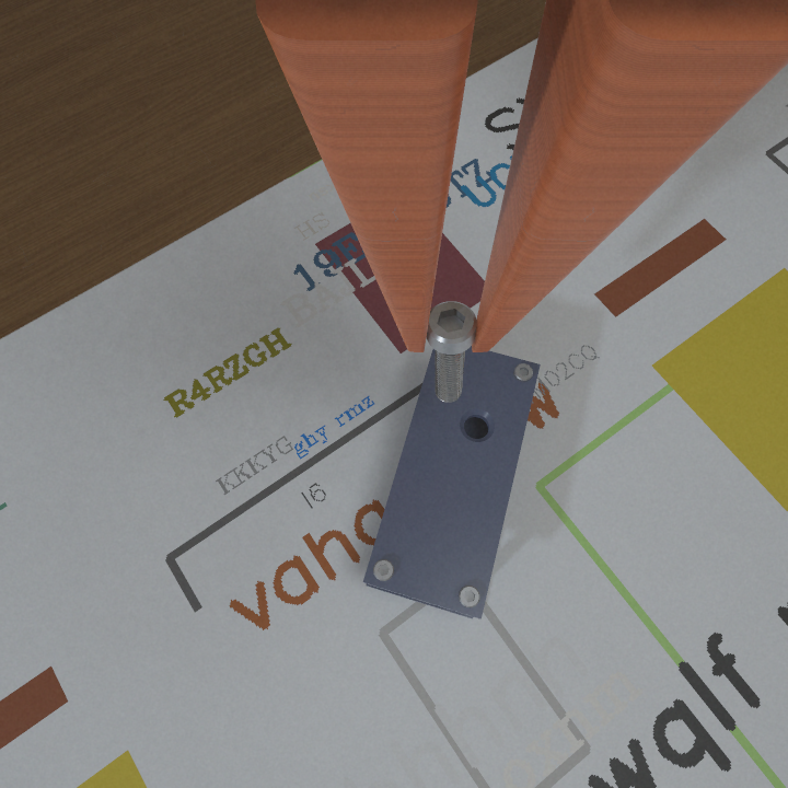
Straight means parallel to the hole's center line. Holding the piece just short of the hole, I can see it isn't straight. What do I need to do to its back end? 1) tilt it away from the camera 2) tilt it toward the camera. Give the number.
2

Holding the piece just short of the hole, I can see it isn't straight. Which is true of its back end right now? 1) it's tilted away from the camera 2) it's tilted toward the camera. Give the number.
1

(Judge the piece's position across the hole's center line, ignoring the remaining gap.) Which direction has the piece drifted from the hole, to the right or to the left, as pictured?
It has drifted to the left.

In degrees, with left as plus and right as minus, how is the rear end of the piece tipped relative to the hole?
+6°

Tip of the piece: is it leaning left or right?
Right.

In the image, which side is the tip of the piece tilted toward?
Right

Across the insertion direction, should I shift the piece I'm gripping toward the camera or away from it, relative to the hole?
I should shift it away from the camera.

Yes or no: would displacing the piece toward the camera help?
No

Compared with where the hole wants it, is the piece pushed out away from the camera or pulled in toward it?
Pulled in
